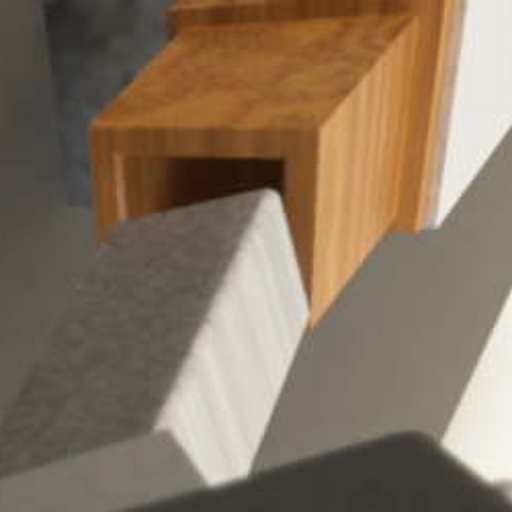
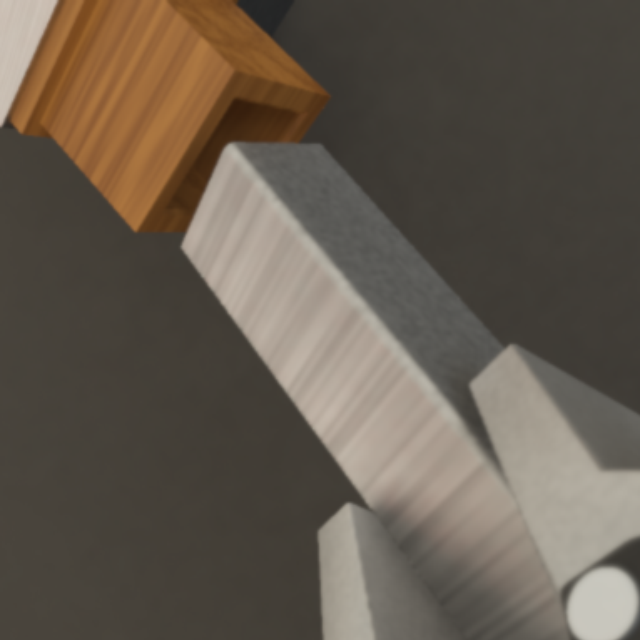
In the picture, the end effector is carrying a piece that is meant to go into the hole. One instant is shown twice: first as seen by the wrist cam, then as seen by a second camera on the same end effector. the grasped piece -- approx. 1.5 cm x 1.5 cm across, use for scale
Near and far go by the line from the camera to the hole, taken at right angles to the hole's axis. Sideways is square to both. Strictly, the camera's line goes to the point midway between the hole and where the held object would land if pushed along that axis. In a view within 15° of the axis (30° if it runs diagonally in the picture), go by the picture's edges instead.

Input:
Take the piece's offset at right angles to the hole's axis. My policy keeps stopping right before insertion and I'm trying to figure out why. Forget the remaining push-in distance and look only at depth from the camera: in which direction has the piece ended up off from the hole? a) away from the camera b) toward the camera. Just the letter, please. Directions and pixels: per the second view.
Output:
b
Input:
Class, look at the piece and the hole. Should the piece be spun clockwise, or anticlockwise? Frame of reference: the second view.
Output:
clockwise
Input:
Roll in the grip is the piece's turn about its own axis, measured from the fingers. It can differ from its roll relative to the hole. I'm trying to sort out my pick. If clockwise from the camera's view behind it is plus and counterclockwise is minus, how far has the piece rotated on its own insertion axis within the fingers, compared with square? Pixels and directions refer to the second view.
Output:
-11°
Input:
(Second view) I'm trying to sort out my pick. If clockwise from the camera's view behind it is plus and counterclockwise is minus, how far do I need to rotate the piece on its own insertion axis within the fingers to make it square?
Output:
11°
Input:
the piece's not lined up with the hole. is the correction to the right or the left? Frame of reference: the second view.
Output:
to the right
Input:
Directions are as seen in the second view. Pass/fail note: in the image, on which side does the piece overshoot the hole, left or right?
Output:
Left
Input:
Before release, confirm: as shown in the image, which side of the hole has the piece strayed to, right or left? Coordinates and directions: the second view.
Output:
Left
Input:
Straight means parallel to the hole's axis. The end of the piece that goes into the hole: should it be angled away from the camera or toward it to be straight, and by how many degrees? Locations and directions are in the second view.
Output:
Toward the camera, 10°
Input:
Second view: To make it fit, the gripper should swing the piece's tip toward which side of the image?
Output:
Left
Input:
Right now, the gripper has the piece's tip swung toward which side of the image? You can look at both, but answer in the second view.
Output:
Right
